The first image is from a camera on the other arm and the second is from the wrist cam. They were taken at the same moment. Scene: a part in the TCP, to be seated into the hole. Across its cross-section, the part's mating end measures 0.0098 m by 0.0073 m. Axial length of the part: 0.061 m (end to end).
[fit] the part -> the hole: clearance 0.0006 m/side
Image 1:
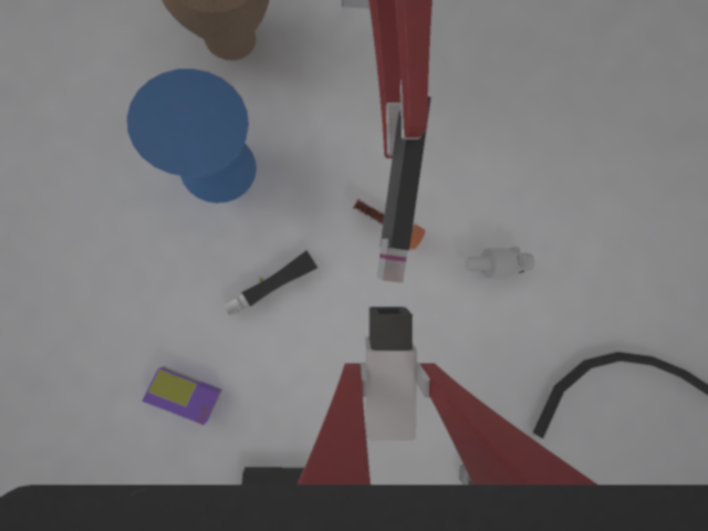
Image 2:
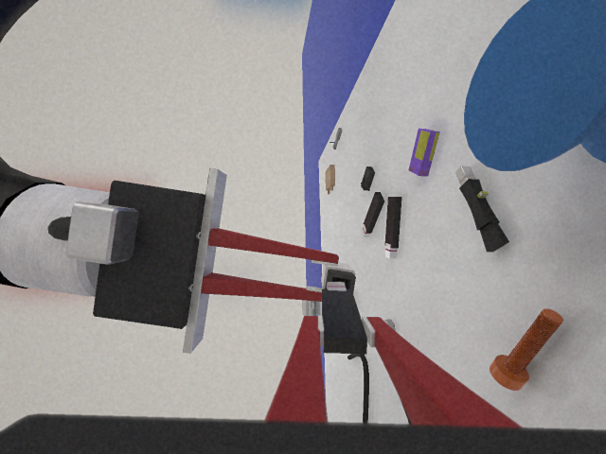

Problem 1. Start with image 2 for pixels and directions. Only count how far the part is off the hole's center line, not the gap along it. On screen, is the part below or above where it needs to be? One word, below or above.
above

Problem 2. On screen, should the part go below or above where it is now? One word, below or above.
below

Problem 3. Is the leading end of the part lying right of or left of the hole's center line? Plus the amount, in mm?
Left, 4.2 mm

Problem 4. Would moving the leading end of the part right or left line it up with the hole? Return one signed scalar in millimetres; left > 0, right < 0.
-4.2

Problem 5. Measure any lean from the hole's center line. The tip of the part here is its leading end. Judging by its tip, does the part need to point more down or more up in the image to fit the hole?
down

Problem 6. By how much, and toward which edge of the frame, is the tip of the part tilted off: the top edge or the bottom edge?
7.6° toward the top edge

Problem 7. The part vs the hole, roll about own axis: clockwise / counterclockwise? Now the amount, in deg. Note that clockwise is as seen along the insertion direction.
Counterclockwise, 8.3 deg
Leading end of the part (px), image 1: (389, 280)
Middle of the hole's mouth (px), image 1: (389, 310)
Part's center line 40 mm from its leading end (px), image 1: (405, 166)
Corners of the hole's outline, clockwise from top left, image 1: (376, 308), (399, 308), (403, 313), (379, 313)
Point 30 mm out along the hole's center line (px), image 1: (389, 229)
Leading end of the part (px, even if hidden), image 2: (335, 287)
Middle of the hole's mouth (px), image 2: (340, 285)
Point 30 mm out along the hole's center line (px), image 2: (346, 298)
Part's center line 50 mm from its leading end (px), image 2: (342, 330)
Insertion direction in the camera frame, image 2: [0.03, -0.01, 1.00]
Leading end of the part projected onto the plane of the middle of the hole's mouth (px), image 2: (334, 283)
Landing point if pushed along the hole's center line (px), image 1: (389, 313)
